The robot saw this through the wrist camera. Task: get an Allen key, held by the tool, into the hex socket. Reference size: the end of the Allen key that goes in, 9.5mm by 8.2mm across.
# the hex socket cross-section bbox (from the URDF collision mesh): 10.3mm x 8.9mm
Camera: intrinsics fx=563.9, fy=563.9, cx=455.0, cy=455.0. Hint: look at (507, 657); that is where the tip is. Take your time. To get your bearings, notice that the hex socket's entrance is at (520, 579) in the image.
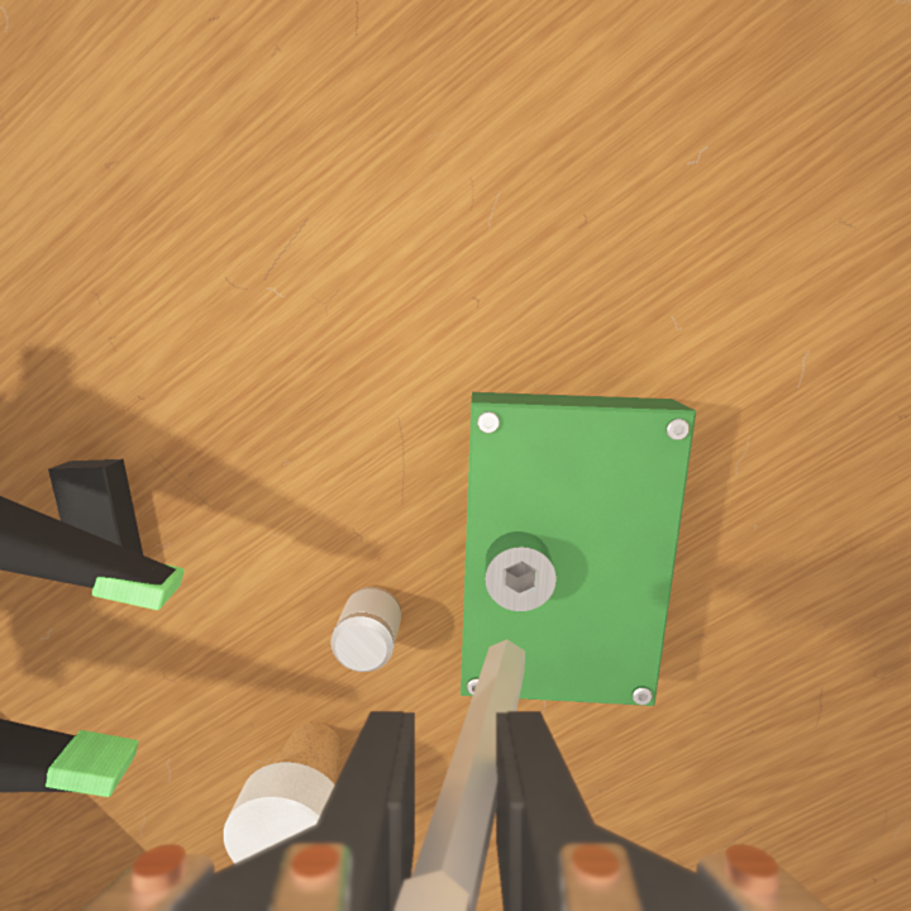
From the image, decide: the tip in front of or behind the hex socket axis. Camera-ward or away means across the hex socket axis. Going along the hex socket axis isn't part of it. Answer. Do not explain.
In front
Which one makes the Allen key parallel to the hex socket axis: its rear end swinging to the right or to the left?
Right
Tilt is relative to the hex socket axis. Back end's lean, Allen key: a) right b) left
b
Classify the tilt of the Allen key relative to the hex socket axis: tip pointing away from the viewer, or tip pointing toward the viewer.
Away
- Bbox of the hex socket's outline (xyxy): [505, 565, 535, 594]
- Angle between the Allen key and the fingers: 17°
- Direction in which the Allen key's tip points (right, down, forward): [0.23, -0.17, 0.96]
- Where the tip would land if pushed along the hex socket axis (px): (501, 574)
